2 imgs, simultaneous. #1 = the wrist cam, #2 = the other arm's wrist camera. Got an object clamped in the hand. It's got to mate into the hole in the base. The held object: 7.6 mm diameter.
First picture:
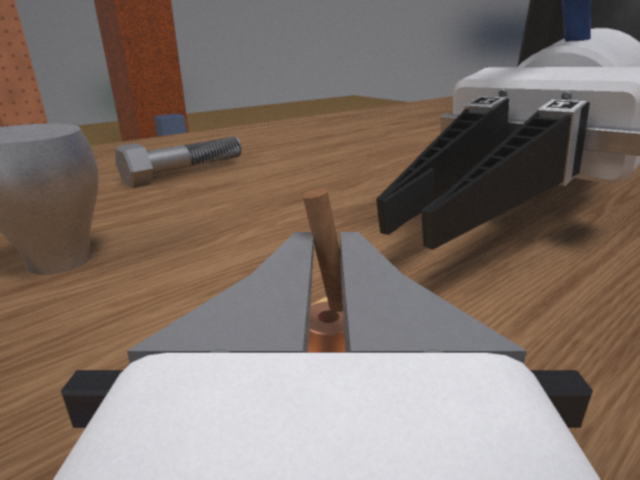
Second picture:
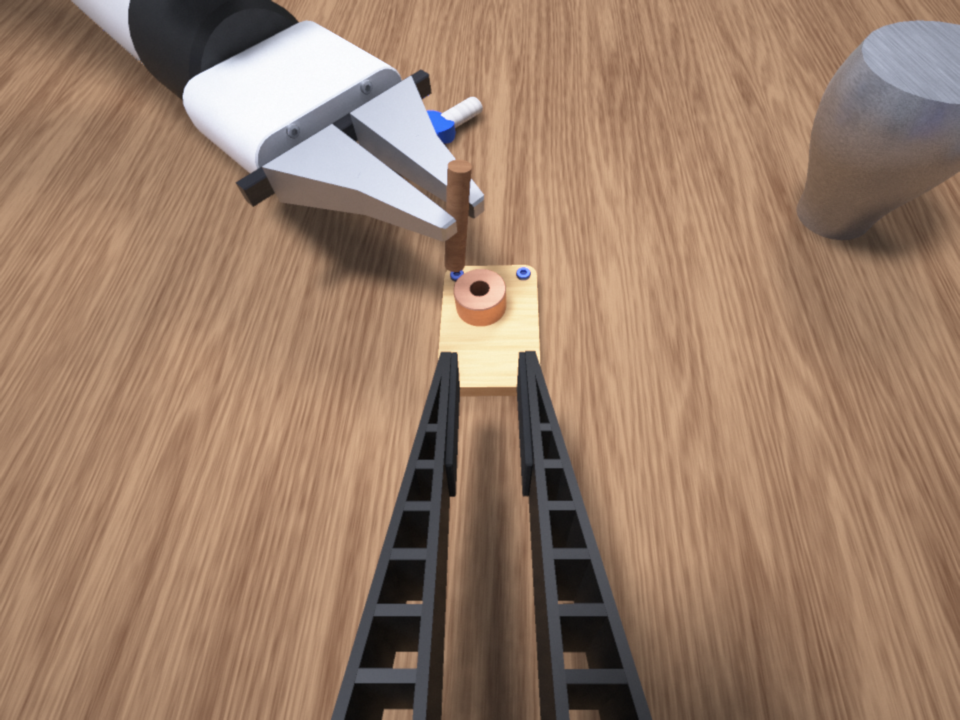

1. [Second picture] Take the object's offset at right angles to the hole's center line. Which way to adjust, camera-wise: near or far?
Near.
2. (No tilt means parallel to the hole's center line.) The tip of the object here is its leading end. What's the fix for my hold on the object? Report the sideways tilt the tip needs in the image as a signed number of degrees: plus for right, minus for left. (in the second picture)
9°
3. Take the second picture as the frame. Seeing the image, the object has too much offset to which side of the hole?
The left
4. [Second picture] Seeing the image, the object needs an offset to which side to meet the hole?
The right
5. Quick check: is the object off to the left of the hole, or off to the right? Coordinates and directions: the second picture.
It's off to the left.
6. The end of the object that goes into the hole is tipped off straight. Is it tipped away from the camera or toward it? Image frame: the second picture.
toward
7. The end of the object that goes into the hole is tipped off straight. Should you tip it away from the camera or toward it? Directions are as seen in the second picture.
away
